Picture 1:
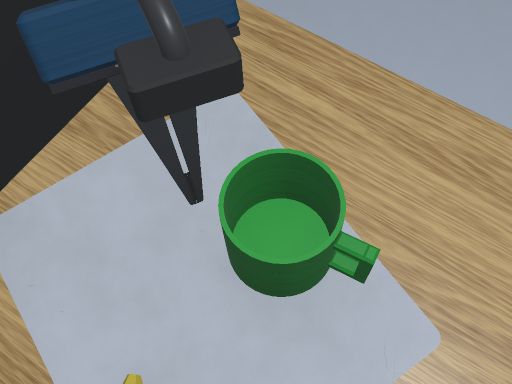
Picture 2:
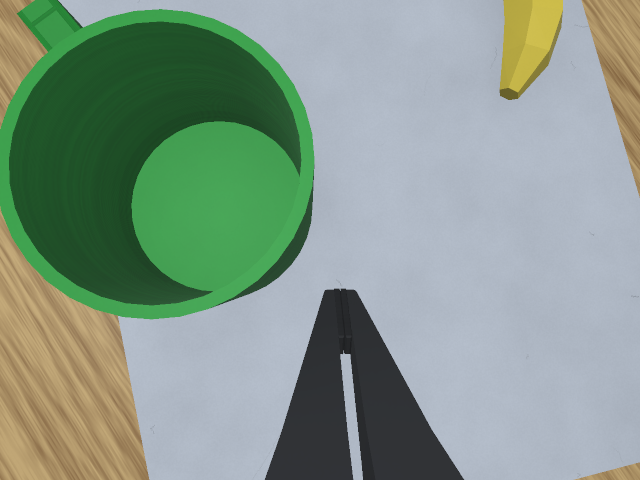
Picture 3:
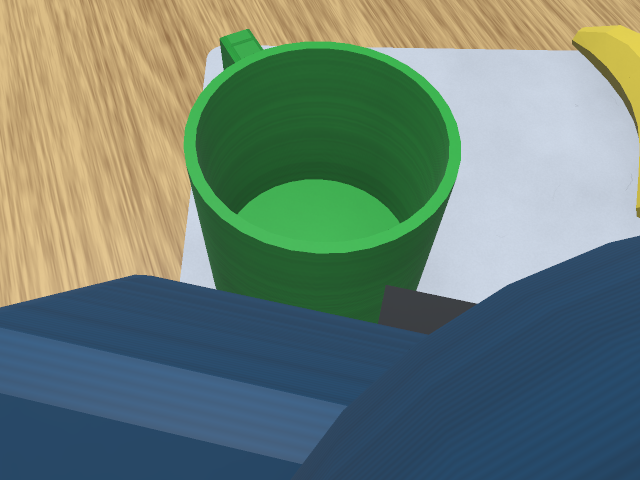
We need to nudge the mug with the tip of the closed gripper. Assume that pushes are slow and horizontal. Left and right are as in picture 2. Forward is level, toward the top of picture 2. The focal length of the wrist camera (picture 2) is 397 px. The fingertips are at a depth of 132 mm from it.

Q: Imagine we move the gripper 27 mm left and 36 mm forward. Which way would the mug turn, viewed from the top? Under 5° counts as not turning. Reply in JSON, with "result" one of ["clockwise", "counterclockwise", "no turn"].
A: {"result": "counterclockwise"}

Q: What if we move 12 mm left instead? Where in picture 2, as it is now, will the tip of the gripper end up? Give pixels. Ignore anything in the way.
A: [302, 296]

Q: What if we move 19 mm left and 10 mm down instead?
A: [283, 294]
